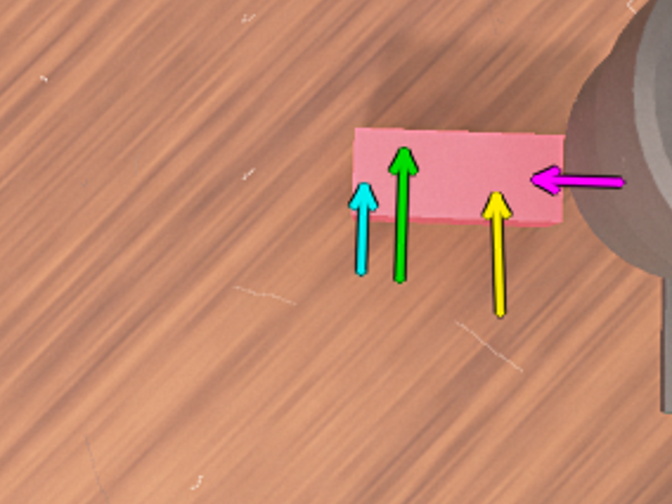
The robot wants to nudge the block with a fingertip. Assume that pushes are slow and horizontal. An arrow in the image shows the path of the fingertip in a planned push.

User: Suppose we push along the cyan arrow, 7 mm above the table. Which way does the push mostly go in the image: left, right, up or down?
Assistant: up

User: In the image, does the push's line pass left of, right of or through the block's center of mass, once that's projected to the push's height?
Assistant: Left of it

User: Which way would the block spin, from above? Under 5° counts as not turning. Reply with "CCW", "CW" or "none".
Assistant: CW
